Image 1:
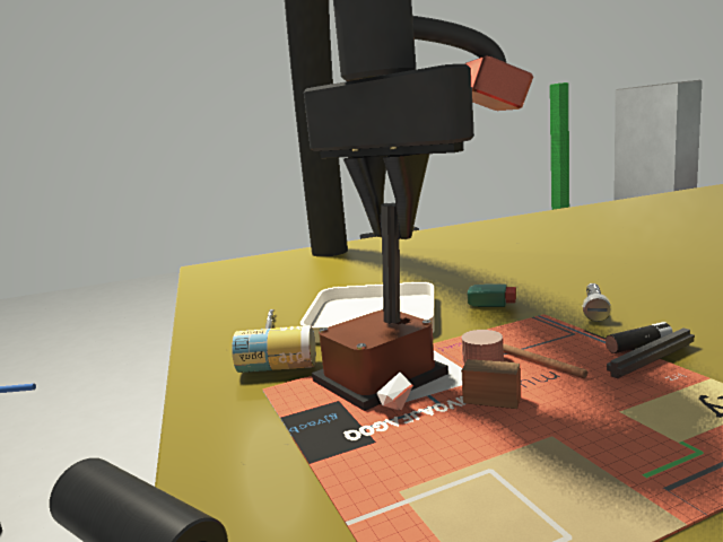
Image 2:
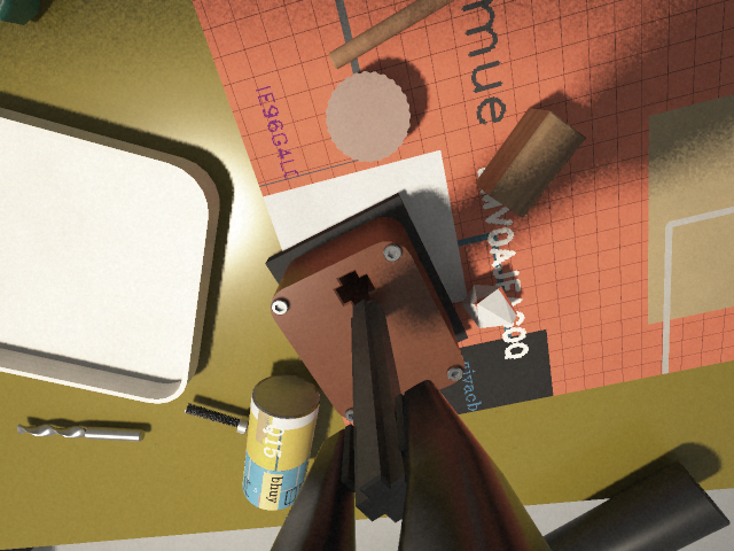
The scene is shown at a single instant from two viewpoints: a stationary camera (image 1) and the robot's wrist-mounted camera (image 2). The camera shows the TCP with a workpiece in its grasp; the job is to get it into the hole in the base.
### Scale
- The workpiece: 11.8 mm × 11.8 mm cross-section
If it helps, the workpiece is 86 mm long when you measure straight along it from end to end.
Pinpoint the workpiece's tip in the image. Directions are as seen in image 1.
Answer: [391, 321]
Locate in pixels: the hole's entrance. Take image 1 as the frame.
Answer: [402, 320]
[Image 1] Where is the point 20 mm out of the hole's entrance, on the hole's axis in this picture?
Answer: [400, 295]
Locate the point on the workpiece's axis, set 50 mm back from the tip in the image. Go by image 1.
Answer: [390, 255]
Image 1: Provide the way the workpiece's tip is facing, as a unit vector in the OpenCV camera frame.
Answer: [0.03, 0.96, 0.29]
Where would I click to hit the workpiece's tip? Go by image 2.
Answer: [367, 313]
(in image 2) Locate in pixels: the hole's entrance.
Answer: [355, 289]
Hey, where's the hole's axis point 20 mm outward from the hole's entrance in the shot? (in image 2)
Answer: [353, 315]
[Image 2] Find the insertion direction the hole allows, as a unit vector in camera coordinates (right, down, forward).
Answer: [0.00, -0.41, 0.91]
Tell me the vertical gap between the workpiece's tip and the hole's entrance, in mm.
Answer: 2.5 mm
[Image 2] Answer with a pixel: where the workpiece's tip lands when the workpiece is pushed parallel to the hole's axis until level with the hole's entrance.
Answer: [367, 310]
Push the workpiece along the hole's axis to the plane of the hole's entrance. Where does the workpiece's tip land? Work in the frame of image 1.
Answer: [392, 324]
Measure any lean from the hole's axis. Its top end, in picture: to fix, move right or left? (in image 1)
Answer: left
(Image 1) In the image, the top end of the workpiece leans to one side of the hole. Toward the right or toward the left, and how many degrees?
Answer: Toward the right, 4°
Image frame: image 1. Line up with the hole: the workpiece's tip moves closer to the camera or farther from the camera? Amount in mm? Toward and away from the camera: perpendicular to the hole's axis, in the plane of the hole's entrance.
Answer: farther, 6.1 mm
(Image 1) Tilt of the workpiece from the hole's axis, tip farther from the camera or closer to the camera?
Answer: farther
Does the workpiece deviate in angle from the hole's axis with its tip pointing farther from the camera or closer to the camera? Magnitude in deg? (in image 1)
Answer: farther, 2 degrees
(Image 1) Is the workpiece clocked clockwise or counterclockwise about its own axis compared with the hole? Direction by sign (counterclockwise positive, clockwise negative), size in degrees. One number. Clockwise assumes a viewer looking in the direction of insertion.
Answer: 10
